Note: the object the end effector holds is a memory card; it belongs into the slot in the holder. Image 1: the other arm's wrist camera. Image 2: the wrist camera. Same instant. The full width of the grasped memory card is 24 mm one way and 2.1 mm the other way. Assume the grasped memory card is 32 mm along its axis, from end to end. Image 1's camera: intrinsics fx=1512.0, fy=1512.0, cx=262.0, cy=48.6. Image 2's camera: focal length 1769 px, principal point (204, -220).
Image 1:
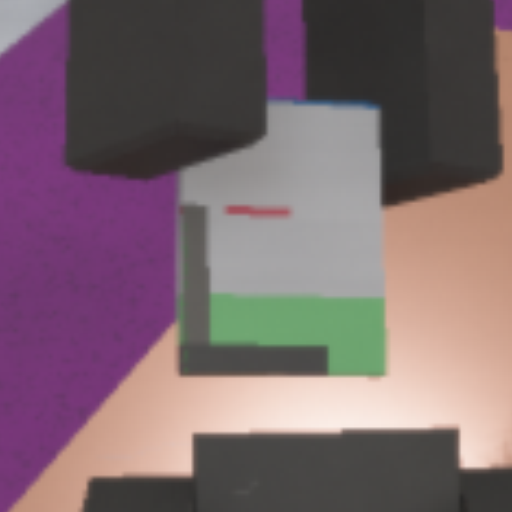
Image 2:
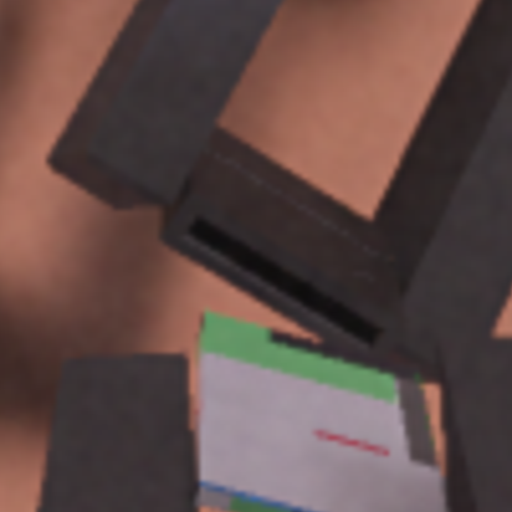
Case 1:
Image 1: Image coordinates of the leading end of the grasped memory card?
(284, 375)
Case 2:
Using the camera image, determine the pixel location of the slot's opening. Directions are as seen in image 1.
(324, 431)
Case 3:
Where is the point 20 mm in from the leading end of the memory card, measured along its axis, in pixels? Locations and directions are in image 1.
(281, 200)
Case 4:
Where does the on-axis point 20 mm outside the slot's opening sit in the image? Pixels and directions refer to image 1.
(318, 250)
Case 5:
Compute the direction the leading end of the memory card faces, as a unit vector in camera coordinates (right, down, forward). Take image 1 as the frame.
[0.01, 0.96, -0.29]
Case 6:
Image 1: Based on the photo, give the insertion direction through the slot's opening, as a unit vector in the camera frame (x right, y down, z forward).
[0.02, 0.96, -0.29]
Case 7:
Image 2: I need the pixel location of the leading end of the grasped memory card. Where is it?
(309, 347)
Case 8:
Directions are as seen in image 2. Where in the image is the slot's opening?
(284, 283)
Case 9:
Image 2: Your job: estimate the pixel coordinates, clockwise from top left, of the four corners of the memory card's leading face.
(204, 308), (419, 368), (413, 385), (198, 326)
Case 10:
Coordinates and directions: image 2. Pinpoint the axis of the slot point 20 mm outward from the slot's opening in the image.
(292, 380)
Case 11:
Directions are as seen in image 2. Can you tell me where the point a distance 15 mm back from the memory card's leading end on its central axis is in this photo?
(316, 424)
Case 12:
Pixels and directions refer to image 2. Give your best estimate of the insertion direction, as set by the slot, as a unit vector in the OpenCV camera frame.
[0.01, -0.20, 0.98]
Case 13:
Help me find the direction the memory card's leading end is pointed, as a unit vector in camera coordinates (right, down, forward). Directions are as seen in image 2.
[0.01, -0.19, 0.98]
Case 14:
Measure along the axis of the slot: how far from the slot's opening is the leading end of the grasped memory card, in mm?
6 mm
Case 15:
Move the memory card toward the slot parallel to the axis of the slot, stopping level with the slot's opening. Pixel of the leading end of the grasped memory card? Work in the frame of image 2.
(306, 318)
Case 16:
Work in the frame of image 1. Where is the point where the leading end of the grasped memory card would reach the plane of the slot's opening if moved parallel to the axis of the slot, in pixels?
(285, 433)
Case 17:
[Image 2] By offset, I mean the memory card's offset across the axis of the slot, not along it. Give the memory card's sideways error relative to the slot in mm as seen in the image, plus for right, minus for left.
+2 mm
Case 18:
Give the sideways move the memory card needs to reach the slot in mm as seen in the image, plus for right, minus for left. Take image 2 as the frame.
-2 mm
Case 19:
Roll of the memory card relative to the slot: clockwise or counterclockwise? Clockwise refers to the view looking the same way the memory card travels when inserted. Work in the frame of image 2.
counterclockwise
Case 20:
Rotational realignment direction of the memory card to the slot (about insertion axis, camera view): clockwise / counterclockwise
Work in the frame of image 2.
clockwise
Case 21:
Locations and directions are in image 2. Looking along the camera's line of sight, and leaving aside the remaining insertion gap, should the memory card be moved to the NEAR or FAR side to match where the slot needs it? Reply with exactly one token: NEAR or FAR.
NEAR
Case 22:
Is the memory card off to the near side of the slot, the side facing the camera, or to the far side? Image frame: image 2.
far
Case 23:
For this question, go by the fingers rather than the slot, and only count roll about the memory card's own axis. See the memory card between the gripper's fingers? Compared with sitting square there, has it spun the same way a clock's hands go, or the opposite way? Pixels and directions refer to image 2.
It has spun the same way as a clock's hands, by 20°.
